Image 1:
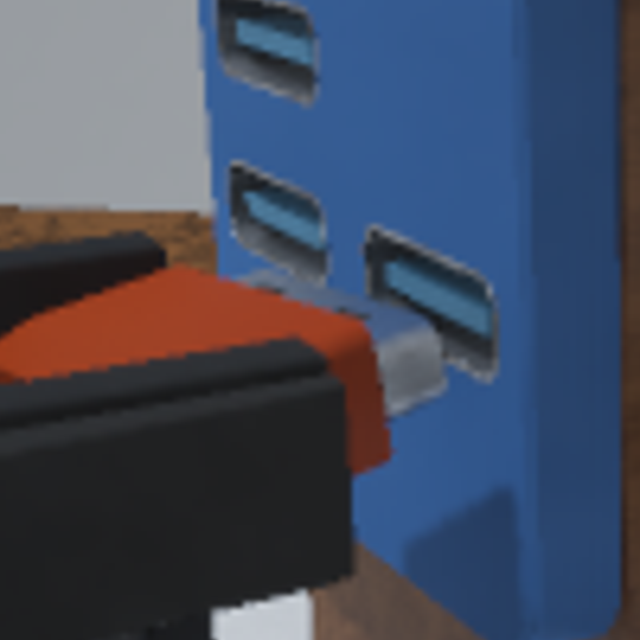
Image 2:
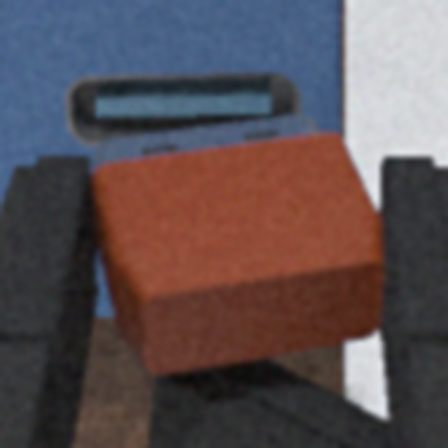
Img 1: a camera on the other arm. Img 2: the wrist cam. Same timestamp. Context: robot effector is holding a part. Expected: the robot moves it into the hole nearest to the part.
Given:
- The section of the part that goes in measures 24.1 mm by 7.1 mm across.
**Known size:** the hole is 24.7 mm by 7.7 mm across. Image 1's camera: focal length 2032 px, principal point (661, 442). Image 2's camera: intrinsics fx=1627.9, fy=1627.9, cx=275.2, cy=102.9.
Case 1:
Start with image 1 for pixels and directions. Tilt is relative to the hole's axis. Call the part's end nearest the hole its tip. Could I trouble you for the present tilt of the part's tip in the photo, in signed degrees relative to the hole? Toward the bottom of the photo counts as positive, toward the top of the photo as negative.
-12°
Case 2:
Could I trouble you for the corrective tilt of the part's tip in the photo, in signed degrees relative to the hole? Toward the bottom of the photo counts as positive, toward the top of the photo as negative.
+12°
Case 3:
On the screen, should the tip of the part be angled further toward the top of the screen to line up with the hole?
No
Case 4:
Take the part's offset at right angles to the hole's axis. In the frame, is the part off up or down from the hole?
down
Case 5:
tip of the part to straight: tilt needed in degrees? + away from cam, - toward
-11°
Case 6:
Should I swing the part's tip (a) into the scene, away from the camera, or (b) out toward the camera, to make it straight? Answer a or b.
b
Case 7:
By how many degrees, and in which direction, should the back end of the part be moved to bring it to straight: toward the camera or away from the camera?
11°, away from the camera
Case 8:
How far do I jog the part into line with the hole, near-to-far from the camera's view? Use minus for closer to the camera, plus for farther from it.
+2.5 mm
